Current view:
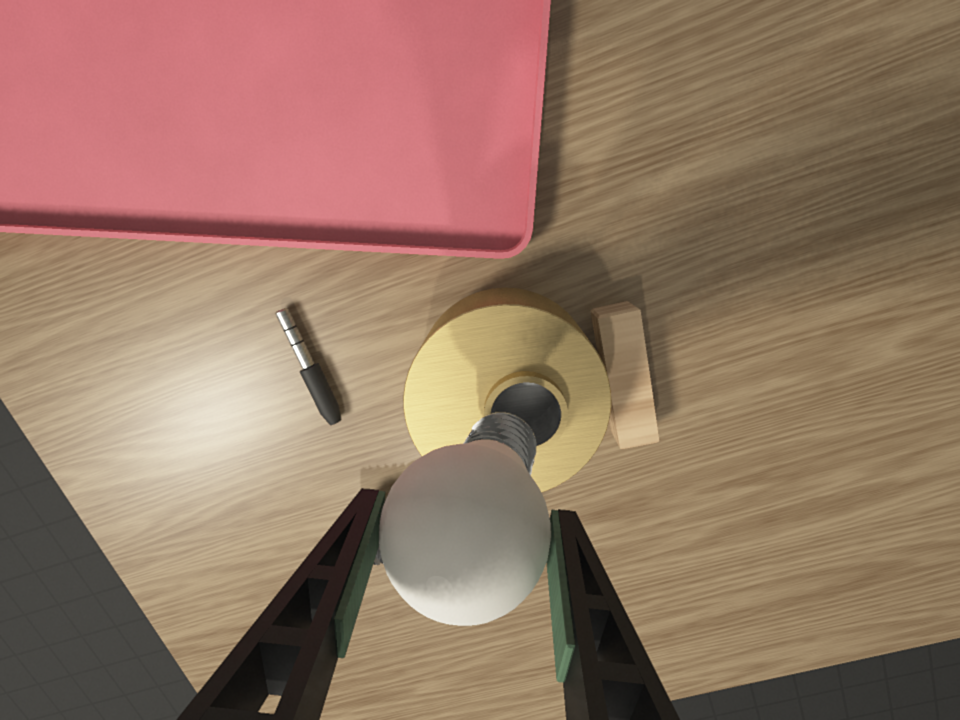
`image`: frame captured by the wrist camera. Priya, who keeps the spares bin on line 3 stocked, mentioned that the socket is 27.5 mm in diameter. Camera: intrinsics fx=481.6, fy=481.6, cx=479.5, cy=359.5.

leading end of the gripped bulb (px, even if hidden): [503, 443]
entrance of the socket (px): [525, 415]
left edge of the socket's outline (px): [490, 418]
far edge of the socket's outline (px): [527, 447]
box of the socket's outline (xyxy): [490, 382, 561, 447]
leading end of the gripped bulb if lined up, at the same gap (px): [527, 426]
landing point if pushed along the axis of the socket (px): [503, 431]
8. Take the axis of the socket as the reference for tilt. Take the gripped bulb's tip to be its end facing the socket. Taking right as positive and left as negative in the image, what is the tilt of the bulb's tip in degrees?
11°
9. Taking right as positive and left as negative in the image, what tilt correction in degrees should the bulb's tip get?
-11°
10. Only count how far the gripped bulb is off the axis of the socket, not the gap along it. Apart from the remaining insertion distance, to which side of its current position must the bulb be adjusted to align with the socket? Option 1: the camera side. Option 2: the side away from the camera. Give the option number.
1
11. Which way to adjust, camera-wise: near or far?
Near.
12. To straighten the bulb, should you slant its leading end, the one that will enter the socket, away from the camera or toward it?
toward
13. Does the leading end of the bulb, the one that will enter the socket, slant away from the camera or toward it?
away
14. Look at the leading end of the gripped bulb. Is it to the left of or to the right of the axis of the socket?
left
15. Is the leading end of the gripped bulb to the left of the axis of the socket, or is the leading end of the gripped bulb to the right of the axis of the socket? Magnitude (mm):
left, 9.2 mm
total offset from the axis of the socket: 11.0 mm
